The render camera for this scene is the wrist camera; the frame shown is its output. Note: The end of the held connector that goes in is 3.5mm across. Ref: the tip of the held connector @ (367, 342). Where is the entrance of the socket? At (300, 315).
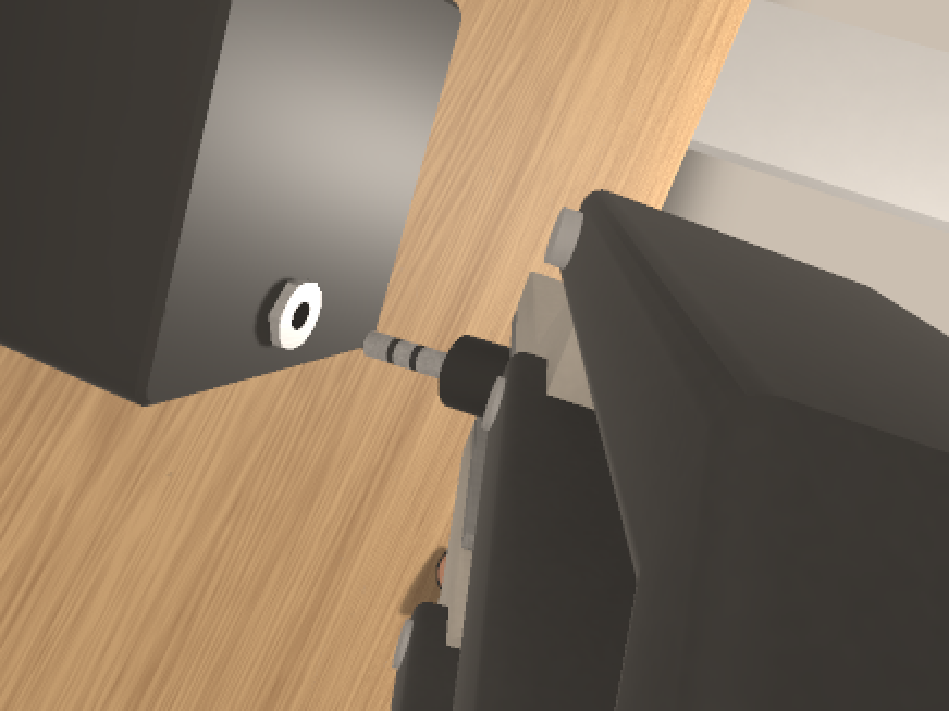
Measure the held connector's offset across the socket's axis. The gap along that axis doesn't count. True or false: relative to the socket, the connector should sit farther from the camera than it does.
True
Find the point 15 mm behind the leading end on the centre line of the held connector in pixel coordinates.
(465, 373)
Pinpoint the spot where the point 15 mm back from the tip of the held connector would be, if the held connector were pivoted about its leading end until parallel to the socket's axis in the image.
(468, 382)
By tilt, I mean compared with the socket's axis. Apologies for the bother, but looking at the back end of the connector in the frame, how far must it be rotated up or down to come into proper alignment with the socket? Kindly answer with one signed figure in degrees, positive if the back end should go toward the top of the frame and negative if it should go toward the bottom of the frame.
-4°
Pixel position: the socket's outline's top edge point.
(306, 301)
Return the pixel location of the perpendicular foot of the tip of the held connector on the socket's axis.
(374, 345)
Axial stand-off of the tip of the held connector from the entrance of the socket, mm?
12 mm
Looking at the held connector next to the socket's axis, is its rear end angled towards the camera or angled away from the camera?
towards
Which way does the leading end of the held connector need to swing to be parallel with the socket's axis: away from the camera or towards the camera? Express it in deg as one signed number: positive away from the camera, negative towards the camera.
-9
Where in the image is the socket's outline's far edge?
(307, 318)
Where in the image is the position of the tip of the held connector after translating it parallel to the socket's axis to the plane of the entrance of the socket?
(291, 312)
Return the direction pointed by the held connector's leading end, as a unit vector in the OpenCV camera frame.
[-0.90, -0.27, 0.34]
